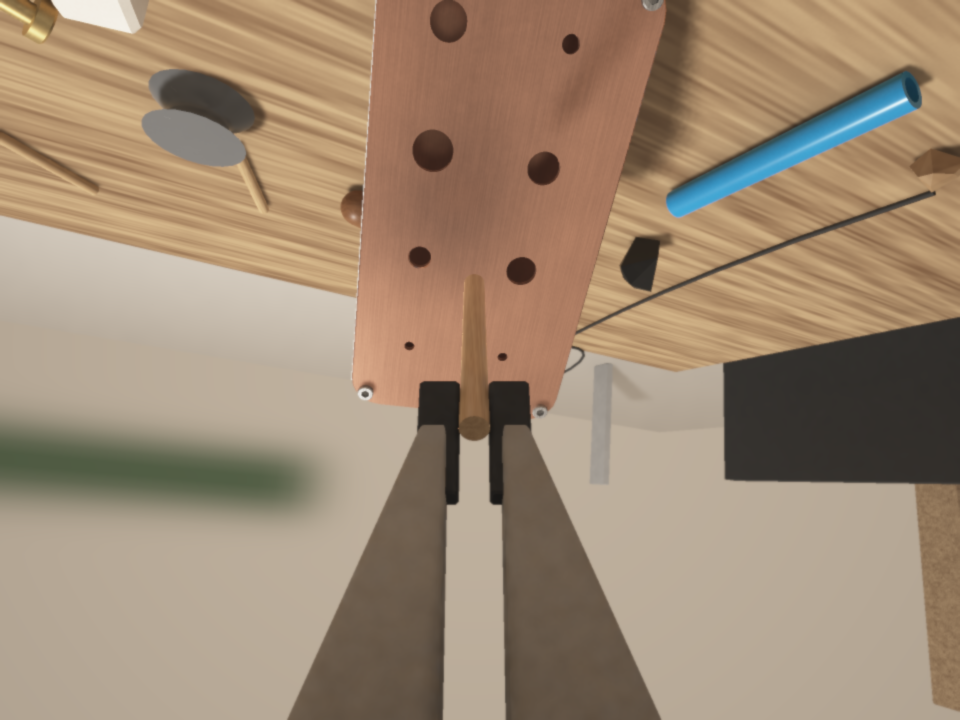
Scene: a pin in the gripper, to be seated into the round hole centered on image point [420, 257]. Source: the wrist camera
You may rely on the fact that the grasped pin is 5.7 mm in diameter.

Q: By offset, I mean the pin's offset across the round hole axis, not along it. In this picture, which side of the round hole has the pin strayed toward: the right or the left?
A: It has strayed toward the right.

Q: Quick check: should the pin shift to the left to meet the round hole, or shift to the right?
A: It should shift to the left.

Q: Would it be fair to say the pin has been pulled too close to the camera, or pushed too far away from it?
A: pulled

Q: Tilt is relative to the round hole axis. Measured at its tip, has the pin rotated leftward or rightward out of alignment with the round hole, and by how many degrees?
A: Rightward, 2°
